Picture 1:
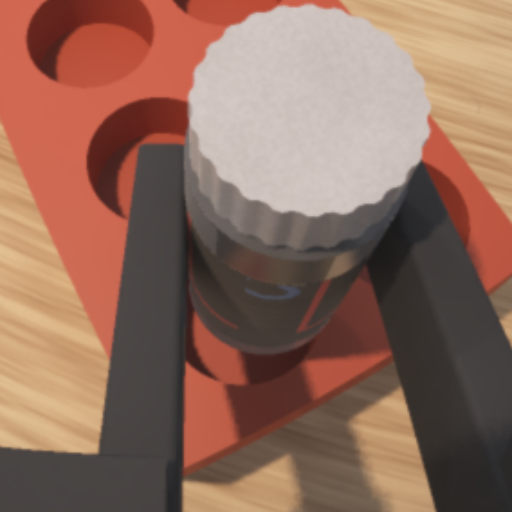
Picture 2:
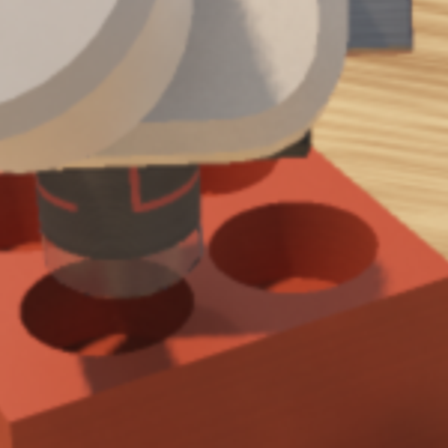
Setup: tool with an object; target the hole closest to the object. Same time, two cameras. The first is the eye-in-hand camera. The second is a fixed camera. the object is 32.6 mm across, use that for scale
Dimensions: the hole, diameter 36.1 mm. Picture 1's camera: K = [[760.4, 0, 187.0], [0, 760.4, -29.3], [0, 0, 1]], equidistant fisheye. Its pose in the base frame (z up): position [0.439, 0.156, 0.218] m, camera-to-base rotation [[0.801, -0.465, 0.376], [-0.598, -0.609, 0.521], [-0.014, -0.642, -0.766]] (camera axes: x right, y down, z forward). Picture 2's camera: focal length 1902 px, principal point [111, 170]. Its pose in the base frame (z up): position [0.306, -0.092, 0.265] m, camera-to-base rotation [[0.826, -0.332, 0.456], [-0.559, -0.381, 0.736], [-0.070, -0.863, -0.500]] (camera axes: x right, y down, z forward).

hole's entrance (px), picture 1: [243, 308]
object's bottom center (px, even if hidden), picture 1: [264, 284]
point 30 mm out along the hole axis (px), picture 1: [252, 270]
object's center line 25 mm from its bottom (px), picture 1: [274, 248]
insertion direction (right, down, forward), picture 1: [0.01, 0.64, 0.77]
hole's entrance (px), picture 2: [106, 304]
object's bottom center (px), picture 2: [124, 259]
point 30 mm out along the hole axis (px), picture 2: [95, 178]
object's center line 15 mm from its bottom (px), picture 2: [119, 196]
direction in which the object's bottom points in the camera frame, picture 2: [0.07, 0.86, 0.50]
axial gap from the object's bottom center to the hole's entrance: 8.9 mm
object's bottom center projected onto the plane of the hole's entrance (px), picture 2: [126, 295]
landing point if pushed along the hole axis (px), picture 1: [261, 295]
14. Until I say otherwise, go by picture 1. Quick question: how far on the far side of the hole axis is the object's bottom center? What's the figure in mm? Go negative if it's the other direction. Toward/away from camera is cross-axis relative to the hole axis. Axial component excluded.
4.0
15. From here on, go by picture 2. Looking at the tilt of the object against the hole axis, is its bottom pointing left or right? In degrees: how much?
0 degrees
